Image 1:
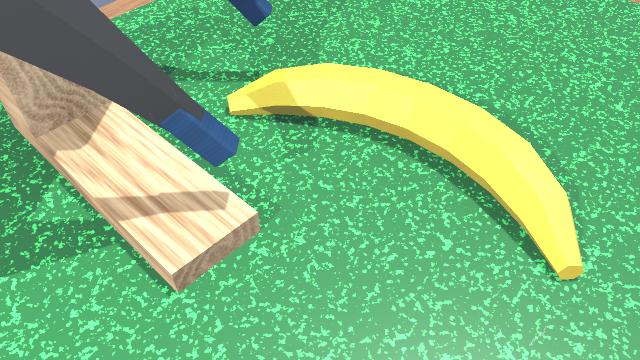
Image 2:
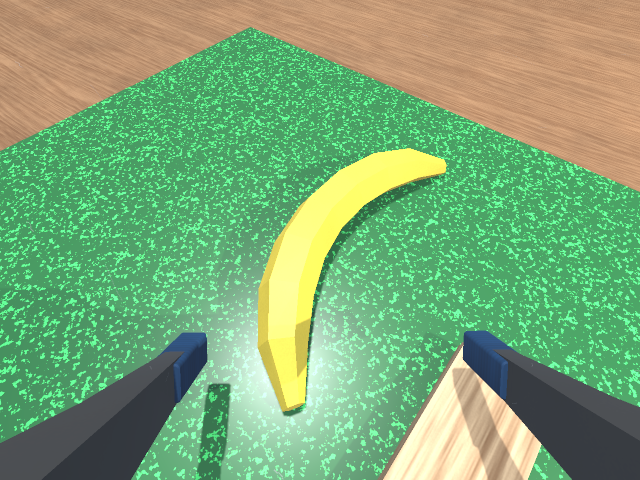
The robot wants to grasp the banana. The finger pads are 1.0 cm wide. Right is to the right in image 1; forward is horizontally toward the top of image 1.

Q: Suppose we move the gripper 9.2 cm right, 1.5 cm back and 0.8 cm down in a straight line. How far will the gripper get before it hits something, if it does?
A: All the way
